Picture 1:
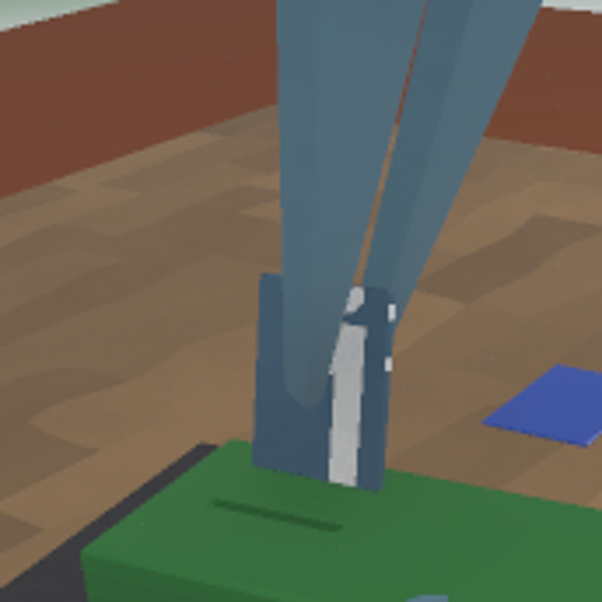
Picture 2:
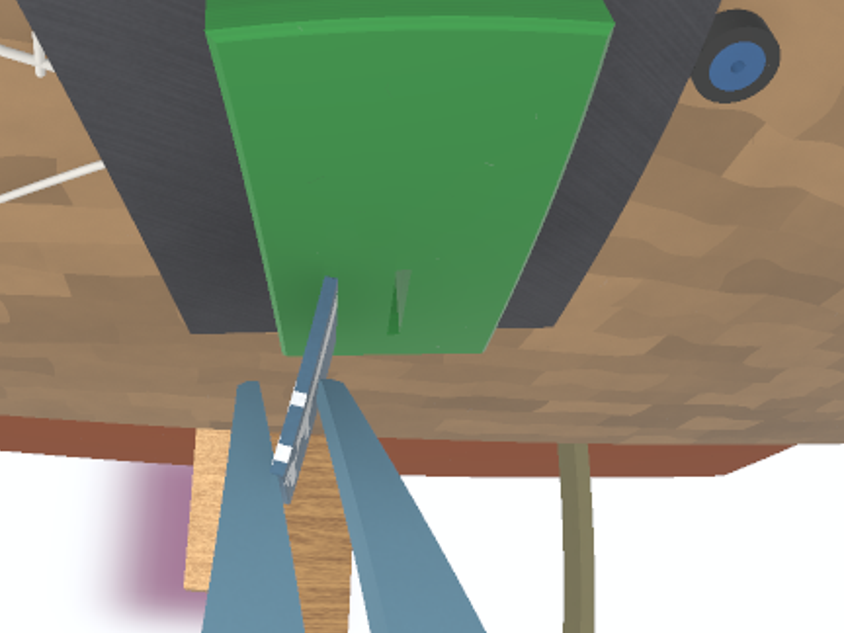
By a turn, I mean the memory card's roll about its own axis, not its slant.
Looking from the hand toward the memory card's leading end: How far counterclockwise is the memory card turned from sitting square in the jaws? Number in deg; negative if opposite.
15.1

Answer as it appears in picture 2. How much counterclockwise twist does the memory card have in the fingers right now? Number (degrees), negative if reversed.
15.1

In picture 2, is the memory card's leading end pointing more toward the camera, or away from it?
away

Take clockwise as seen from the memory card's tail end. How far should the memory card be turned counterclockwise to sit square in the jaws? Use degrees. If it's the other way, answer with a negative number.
-15.1
